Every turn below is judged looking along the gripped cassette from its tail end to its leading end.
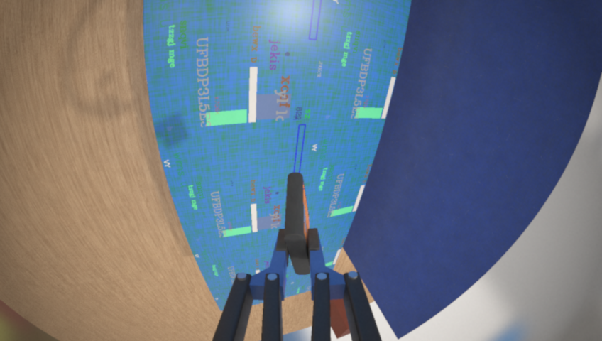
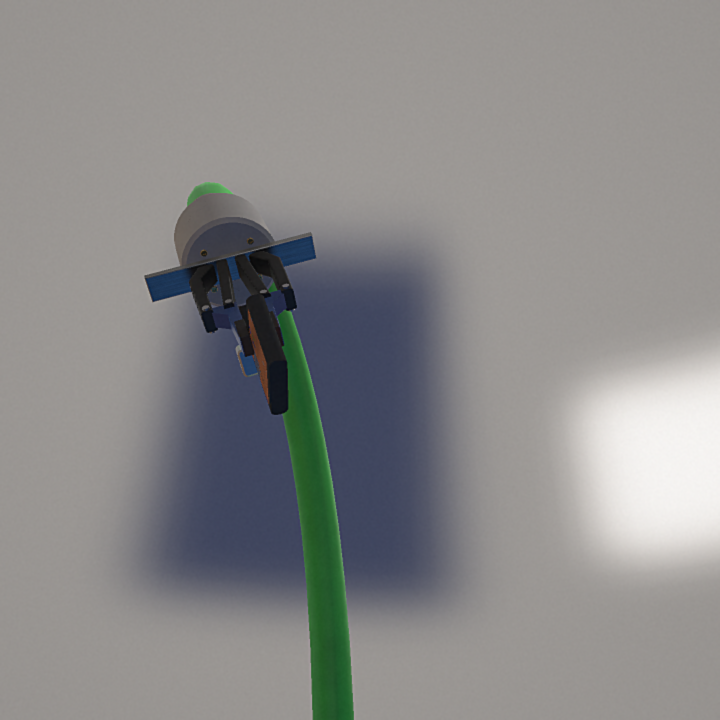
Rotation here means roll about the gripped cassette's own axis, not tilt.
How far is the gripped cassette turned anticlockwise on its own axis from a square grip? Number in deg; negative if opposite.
6

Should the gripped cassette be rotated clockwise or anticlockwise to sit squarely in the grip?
Clockwise
